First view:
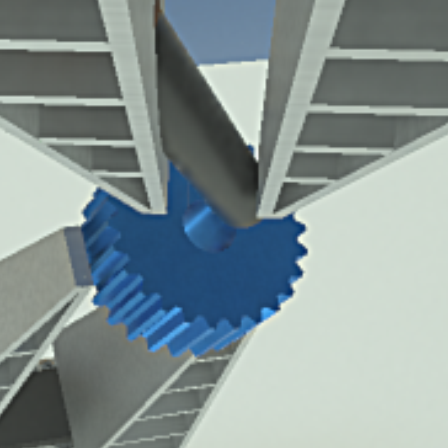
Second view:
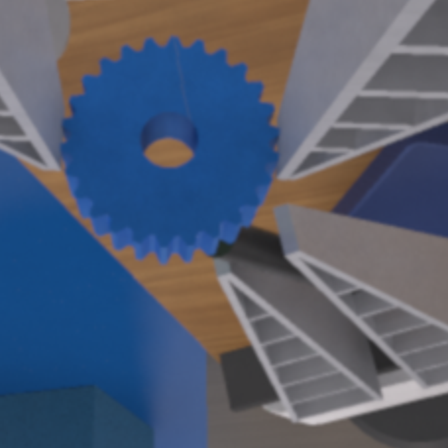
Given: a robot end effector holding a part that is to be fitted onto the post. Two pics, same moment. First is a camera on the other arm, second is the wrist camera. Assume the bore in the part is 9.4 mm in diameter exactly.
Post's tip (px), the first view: x=242, y=197
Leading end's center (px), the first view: x=209, y=225
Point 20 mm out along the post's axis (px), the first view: x=267, y=231
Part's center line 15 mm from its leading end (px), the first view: x=174, y=257
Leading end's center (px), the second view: x=168, y=164
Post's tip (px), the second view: x=217, y=236
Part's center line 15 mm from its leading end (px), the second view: x=169, y=140
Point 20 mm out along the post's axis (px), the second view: x=156, y=217
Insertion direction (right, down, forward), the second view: [0.66, 0.18, 0.72]
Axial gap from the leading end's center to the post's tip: 30 mm
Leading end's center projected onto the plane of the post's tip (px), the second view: x=260, y=198
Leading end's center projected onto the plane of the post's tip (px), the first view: x=164, y=173
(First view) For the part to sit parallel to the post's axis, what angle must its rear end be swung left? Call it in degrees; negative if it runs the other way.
-37
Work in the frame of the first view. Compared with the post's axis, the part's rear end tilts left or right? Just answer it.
Left
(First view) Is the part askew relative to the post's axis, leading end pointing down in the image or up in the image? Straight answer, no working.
Up
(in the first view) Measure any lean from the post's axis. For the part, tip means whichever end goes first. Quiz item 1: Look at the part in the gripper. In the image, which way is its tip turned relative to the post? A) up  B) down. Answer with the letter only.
A
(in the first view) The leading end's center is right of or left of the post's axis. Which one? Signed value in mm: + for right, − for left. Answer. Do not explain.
-11
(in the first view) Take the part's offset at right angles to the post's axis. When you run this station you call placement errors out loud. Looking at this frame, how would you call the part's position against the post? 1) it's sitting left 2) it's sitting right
1
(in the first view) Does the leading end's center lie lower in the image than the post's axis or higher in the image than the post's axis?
Higher
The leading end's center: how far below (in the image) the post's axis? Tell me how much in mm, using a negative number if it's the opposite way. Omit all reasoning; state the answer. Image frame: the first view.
-4
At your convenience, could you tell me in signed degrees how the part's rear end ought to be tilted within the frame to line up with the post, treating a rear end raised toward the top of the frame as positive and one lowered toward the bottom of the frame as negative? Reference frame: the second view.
-13°
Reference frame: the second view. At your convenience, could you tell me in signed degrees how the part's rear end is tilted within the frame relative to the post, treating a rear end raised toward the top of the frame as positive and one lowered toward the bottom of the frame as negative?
+13°
